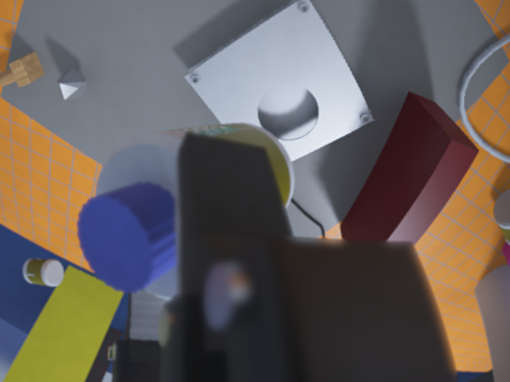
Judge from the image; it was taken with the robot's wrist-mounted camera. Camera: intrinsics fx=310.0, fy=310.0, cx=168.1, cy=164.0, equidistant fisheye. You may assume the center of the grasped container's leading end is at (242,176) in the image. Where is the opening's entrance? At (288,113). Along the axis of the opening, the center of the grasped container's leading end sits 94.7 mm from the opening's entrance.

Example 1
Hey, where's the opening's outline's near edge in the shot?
(287,83)

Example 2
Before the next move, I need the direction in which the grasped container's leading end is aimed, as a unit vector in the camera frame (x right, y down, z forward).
[0.56, -0.16, 0.81]

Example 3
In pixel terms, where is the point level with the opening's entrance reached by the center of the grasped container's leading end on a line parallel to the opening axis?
(252,83)

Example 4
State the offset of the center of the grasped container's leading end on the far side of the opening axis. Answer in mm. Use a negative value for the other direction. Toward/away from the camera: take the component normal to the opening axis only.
-21.0

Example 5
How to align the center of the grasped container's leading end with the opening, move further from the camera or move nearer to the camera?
Further

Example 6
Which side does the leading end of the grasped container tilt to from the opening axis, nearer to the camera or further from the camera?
Further

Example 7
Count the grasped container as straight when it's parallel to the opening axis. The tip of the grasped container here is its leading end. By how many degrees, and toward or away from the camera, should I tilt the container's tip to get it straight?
25 degrees, toward the camera.

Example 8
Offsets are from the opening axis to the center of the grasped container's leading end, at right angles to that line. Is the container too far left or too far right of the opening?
left

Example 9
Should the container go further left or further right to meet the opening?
right

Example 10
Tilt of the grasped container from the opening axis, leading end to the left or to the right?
Right

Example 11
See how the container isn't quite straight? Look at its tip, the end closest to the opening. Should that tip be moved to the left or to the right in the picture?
Left
